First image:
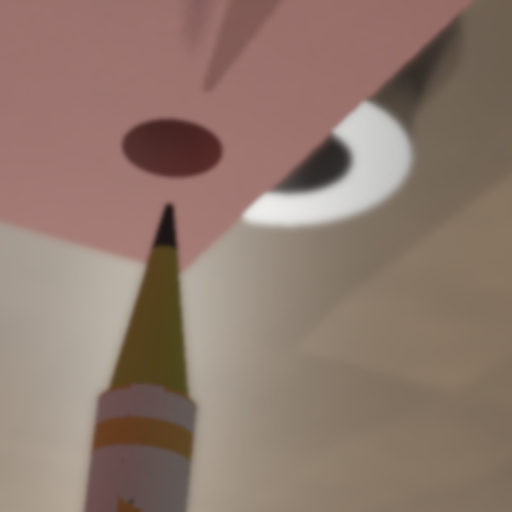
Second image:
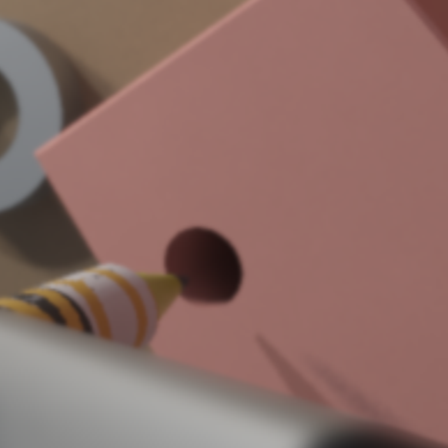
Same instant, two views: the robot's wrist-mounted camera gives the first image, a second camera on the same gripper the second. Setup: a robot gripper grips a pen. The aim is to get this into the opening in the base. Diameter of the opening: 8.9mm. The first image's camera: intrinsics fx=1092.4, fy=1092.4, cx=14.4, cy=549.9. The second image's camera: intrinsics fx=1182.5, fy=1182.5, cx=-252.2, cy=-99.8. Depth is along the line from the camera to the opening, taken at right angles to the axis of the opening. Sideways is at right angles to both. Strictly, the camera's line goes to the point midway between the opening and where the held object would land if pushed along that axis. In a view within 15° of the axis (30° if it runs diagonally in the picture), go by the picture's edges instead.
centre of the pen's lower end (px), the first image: [169, 205]
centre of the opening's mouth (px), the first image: [172, 149]
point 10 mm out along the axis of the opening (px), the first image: [157, 253]
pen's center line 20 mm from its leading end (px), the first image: [144, 423]
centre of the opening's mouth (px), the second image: [202, 267]
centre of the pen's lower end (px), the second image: [185, 280]
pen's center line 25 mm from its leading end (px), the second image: [87, 321]
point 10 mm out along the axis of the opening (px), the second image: [168, 277]
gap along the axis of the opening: 5.8 mm
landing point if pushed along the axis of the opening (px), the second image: [205, 274]
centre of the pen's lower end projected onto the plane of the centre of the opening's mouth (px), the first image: [177, 145]

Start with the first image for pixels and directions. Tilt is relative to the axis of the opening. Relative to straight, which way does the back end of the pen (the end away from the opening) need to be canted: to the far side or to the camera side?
Far side

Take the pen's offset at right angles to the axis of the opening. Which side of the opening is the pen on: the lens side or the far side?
the lens side

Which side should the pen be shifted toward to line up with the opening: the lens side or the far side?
the far side
